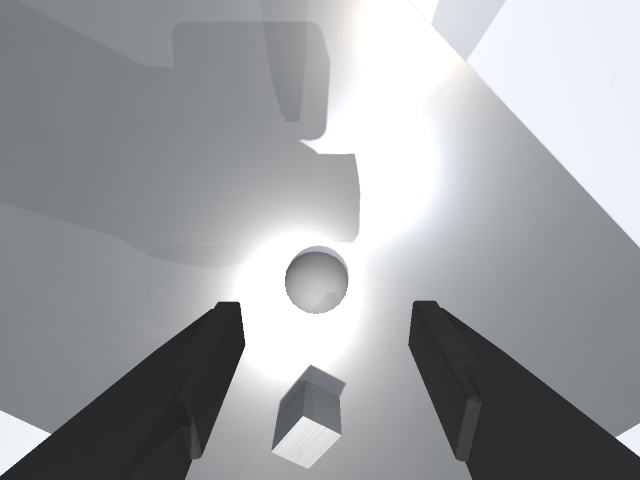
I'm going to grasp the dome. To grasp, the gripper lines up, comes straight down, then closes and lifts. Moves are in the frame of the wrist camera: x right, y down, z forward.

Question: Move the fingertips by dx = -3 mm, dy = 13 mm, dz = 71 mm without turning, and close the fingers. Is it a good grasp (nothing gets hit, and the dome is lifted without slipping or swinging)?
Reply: No.
